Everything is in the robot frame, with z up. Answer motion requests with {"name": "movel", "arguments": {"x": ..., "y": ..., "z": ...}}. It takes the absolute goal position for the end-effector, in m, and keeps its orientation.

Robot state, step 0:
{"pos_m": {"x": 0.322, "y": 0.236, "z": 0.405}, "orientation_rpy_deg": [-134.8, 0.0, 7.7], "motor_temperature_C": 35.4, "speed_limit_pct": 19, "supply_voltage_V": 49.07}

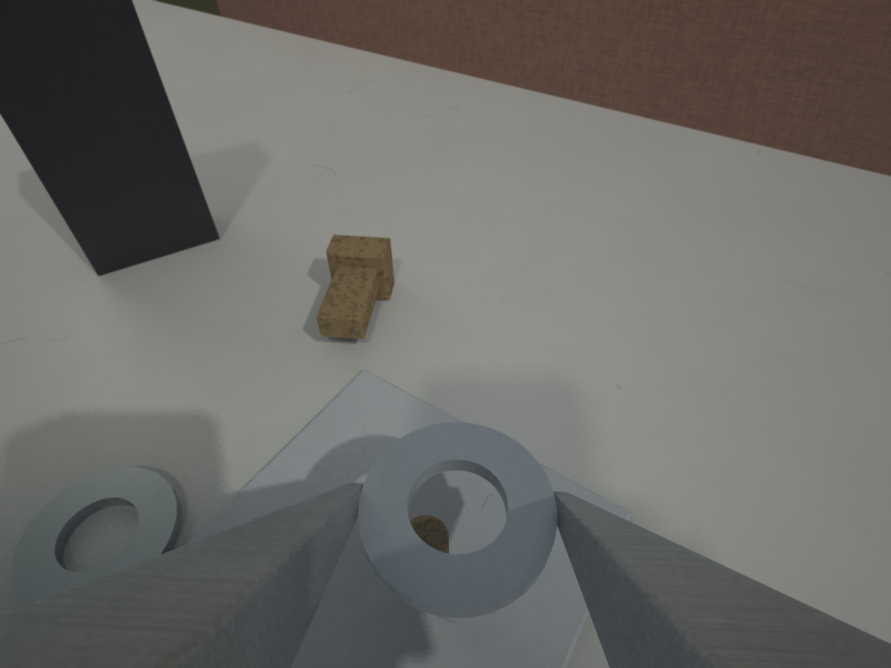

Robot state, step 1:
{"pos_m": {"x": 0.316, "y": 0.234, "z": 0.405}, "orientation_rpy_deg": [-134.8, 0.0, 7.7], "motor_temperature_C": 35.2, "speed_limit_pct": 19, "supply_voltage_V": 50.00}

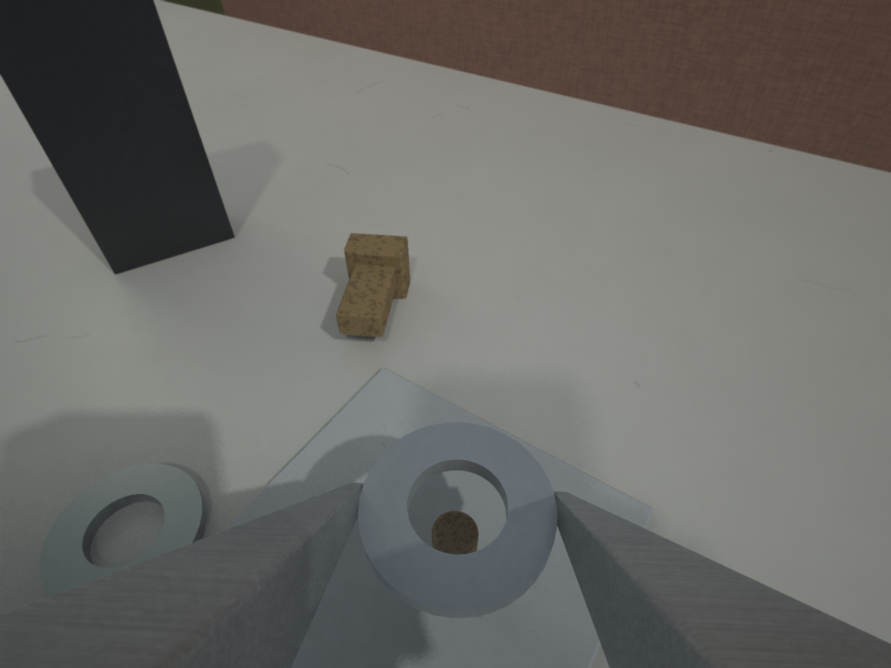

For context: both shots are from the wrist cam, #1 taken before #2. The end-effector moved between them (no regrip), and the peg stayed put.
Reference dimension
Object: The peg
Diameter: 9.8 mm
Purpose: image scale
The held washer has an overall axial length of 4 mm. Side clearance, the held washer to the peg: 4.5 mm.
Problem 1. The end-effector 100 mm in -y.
{"name": "movel", "arguments": {"x": 0.316, "y": 0.134, "z": 0.405}}
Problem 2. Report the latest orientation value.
[-134.8, 0.0, 7.7]
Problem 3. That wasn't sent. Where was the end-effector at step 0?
{"x": 0.322, "y": 0.236, "z": 0.405}
